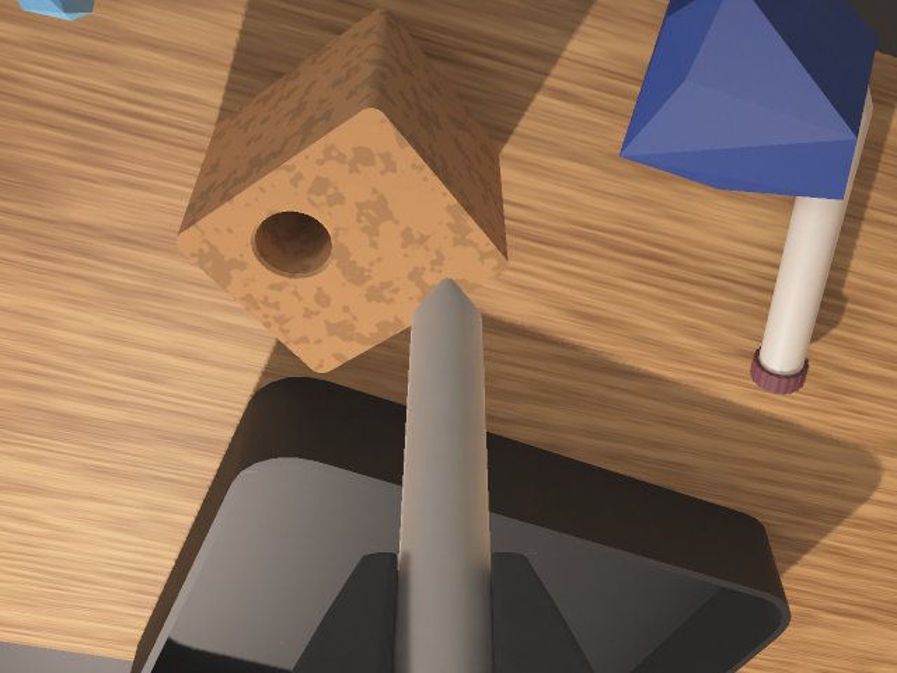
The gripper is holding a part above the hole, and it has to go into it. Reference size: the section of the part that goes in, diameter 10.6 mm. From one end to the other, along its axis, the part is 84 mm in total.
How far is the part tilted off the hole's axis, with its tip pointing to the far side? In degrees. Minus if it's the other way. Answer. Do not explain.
1

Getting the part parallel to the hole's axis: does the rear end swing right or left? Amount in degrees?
right, 1°

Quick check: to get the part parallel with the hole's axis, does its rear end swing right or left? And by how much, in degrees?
right, 1°

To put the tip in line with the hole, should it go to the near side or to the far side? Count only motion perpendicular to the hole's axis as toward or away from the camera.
far side

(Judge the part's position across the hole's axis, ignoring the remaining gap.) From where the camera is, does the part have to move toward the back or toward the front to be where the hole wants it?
back
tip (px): (447, 284)
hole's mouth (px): (293, 245)
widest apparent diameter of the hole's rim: 78 px
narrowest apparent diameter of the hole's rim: 61 px
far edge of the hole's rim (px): (292, 275)
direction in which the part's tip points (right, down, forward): [0.00, -0.64, 0.77]
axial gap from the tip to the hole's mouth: 23.1 mm
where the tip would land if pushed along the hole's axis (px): (446, 203)
